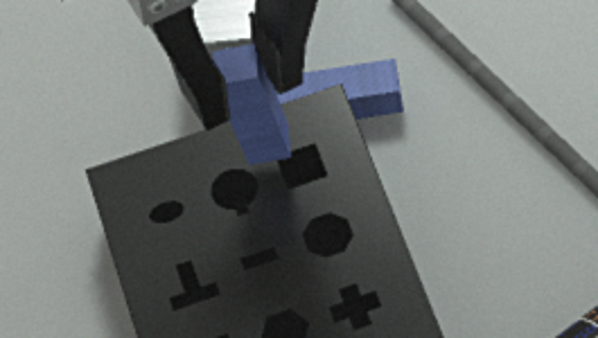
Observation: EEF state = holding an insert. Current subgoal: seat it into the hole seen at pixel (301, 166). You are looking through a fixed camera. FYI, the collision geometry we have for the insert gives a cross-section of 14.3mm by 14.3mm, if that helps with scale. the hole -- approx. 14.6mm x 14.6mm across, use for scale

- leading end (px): [269, 145]
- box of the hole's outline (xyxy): [275, 142, 328, 190]
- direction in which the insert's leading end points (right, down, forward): [0.14, 0.52, 0.85]
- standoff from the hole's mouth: 11.1 mm
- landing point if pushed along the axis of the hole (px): [274, 161]
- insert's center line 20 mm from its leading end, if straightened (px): [259, 113]
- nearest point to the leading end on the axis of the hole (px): [297, 149]
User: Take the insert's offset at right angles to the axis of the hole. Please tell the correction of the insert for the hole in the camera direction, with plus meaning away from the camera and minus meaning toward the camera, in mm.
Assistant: -4.6 mm
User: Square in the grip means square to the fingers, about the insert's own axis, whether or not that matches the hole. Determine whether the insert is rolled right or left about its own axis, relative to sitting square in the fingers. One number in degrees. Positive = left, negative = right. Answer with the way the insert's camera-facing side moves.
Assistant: 25.7
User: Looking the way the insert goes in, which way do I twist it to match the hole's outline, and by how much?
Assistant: Counterclockwise, 12.9°
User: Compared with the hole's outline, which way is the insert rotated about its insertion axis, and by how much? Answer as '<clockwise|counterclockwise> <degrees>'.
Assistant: clockwise 12.9
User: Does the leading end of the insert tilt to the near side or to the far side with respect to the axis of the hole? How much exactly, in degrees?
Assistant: 5.0° to the near side
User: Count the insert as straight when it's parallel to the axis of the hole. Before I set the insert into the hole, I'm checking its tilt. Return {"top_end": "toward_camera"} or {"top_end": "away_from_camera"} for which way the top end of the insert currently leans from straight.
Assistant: {"top_end": "away_from_camera"}
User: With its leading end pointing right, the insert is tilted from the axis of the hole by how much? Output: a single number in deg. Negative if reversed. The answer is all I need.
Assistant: 3.9
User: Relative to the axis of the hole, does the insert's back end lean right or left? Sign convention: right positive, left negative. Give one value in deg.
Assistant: -3.9
